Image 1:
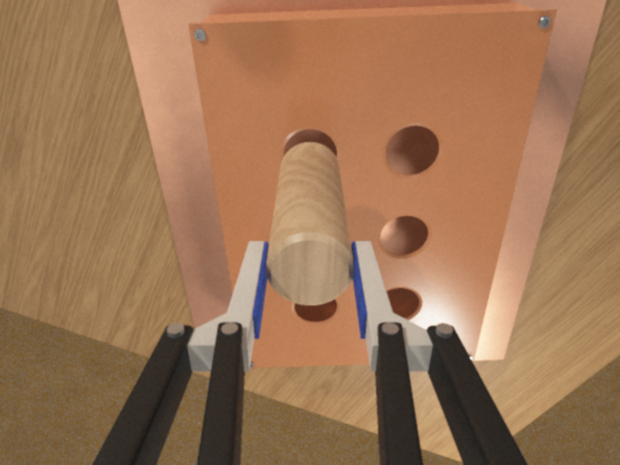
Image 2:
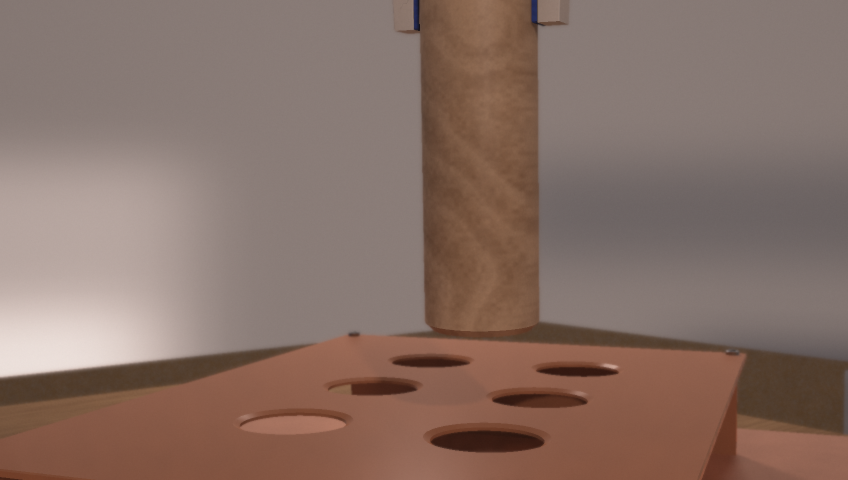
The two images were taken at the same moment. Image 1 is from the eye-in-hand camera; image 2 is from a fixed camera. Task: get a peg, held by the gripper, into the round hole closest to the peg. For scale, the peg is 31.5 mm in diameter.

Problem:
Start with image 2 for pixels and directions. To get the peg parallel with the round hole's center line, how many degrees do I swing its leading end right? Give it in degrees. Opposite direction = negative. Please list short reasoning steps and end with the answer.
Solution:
Leading end at [481, 327]
50 mm back along its center line: [479, 145]
If it were straight, that would be at [482, 145]
The difference has a component of 2.1 px left
At about 3.69 px/mm, that's 2.1 / 3.69 = 0.6 mm
Its rear end leans asin(0.6 / 50) = 1° that way, so its leading end points right
=> -1
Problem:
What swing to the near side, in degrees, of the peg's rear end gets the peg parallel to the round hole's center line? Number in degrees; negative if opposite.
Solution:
-3
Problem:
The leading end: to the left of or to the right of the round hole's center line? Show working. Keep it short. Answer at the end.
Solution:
Leading end at [481, 327], round hole at [487, 436]
Gap along the axis ≈ 31.7 mm
Pushed straight in, it lands at [481, 441]
Its miss has a component of 5.3 px left
Scale that way ≈ 3.58 px/mm
Offset = 5.3 / 3.58 = 1.5 mm
=> left
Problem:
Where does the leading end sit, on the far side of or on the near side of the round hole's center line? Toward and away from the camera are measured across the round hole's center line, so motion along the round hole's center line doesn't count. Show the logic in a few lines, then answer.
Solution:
Image 2: leading end at [481, 327], round hole at [487, 436]
Image 1: leading end at [309, 169], round hole at [310, 155]
Let g be the gap along the axis, d the offset away from image 2's camera, and s the offset to the right in image 2
s ≈ -1.5 mm
In image 2 it looks 29.5 mm out along the axis: 0.97 g + 0.23 d = 29.5
In image 1 it looks 7.2 mm out along the axis: 0.4 g + 0.87 d + 0.28 s = 7.2
Solving: g = 31.8 mm, d = -5.9 mm
=> near side
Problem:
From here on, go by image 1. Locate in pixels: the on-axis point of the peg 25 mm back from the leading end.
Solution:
[309, 188]
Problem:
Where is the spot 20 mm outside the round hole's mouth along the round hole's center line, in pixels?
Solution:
[310, 170]
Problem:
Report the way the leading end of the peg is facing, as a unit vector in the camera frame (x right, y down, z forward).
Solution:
[0.00, -0.50, 0.87]
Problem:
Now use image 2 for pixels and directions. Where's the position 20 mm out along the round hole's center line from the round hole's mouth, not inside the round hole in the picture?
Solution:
[487, 366]
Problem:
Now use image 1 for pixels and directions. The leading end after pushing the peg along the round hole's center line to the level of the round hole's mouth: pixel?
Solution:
[309, 146]
